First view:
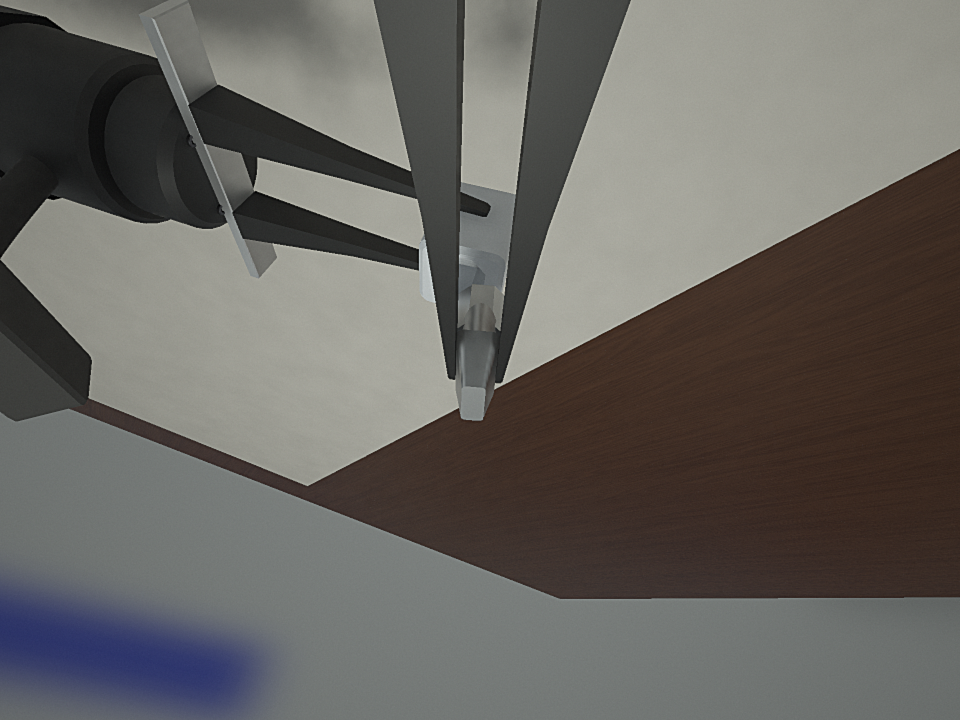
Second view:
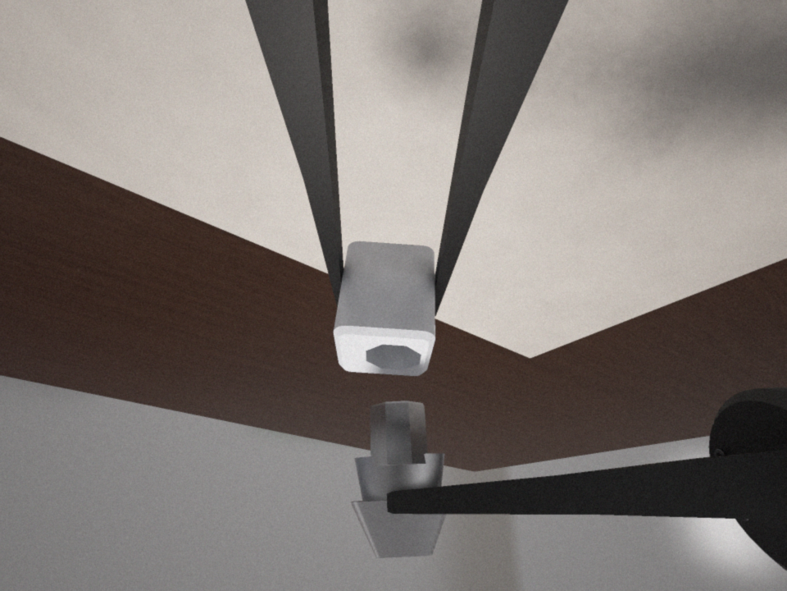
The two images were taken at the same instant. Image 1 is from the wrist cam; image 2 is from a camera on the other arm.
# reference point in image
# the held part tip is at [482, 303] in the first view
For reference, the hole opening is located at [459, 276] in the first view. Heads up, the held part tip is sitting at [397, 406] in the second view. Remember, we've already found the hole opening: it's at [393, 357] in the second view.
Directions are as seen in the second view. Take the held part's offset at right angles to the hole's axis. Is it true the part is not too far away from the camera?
No

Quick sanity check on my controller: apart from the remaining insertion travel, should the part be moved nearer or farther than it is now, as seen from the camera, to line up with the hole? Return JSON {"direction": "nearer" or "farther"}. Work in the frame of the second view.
{"direction": "nearer"}

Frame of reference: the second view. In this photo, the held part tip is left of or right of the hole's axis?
right

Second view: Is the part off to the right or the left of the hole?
It's off to the right.

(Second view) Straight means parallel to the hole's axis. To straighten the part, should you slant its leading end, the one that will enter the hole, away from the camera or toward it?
away

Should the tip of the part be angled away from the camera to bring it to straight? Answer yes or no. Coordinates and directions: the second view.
yes

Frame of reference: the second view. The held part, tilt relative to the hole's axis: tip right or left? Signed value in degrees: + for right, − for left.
-6
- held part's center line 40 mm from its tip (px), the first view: [474, 390]
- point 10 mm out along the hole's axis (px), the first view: [453, 294]
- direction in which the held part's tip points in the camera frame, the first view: [0.07, -0.75, 0.65]
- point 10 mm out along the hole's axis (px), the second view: [391, 384]
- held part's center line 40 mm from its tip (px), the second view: [403, 535]
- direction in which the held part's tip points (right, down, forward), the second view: [-0.04, -0.89, 0.45]
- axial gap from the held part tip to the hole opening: 13.5 mm
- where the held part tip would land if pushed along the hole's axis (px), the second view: [398, 371]
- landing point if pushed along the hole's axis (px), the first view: [489, 278]
